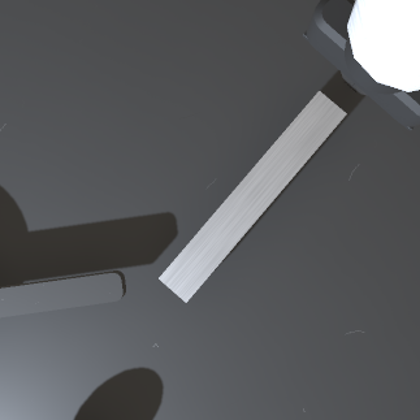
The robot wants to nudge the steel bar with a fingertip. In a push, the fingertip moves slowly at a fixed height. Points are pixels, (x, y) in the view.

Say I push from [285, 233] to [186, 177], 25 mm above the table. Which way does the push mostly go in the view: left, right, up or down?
left

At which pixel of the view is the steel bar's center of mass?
[253, 195]

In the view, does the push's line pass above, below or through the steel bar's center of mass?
Below it

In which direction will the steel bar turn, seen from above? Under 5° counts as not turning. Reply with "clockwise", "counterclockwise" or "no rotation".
clockwise
